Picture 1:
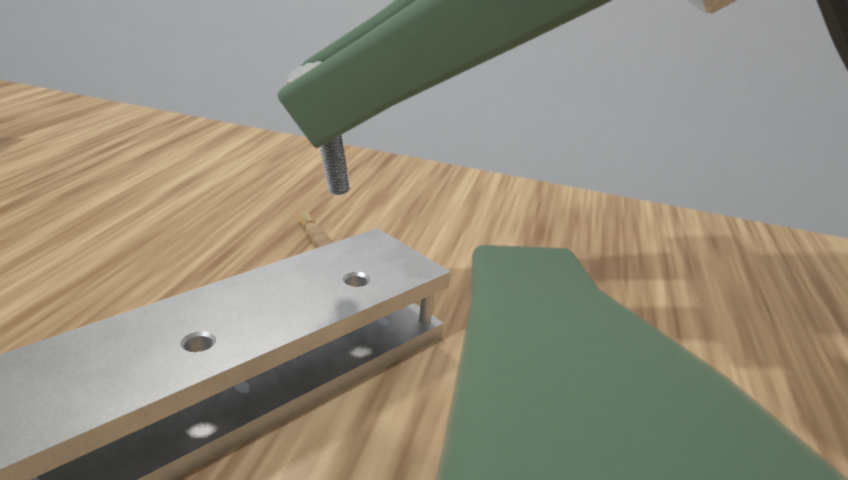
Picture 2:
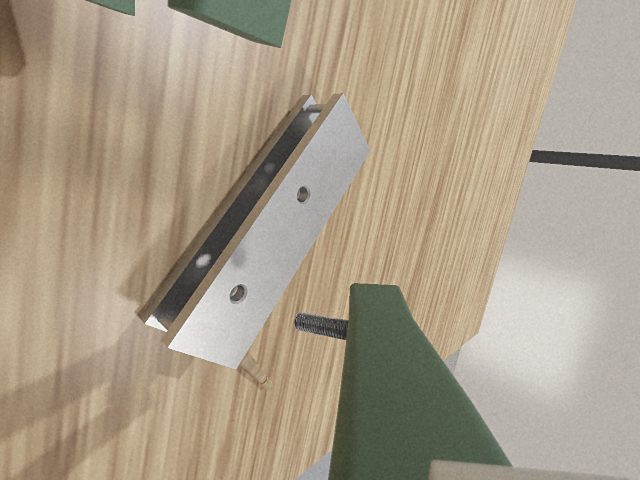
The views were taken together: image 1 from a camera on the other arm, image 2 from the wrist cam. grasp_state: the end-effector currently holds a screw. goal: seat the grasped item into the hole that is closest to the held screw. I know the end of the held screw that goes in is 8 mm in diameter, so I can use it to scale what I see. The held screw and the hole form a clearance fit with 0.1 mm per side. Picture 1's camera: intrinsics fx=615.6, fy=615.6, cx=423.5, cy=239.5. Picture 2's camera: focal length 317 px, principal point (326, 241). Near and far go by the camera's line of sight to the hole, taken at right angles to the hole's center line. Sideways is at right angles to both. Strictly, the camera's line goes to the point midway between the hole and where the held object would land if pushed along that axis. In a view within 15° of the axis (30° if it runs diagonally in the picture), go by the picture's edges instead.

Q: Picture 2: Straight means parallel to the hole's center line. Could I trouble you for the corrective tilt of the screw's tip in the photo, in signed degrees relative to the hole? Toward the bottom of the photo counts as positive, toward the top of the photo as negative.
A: -15°

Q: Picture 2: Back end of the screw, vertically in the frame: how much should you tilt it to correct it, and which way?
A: 15°, down

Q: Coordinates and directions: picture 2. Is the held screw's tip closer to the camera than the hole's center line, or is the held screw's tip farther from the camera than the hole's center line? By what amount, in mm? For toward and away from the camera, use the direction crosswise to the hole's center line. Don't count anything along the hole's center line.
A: 7.6 mm farther

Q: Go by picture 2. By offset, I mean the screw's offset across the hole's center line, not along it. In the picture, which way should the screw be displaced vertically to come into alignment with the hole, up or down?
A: Down

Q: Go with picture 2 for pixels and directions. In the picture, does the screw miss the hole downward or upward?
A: It misses upward in the picture.

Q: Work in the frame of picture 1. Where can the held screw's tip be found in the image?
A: (339, 189)

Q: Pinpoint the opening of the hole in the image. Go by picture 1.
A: (356, 279)

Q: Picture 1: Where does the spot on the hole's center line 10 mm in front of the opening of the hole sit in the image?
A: (357, 255)

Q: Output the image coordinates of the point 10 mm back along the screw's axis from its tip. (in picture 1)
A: (334, 165)

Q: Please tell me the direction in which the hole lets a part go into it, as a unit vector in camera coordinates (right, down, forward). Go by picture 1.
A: [-0.10, 0.88, 0.47]

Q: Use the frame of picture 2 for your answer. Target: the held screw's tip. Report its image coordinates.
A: (298, 321)

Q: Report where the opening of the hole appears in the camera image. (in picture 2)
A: (238, 294)

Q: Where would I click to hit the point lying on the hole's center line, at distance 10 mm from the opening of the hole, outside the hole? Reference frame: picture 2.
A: (251, 301)

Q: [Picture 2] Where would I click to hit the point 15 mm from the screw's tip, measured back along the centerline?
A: (327, 326)

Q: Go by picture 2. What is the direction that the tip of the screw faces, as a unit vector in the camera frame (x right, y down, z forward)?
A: [-0.83, -0.01, 0.56]

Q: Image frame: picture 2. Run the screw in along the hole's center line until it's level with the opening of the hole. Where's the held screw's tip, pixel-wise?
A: (252, 293)

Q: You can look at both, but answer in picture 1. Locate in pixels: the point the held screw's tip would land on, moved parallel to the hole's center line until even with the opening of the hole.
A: (336, 273)
